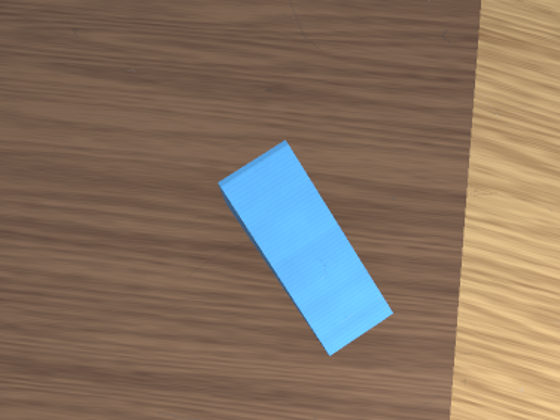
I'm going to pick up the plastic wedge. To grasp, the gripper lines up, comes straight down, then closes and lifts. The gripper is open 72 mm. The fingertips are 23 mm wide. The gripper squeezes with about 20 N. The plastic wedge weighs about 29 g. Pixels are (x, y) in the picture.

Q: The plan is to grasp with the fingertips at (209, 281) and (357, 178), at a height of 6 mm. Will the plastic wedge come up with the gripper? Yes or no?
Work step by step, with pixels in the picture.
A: Way in: clear.
The fingers overlap it by 15 mm from their tips.
Width at the pads: 30 mm
Once gripped, the pads press on it head-on.
Weight: about 29 g
Center of mass: (293, 232), 4 mm horizontally from the middle of where it's gripped
The pads can hold that.
Answer: Yes
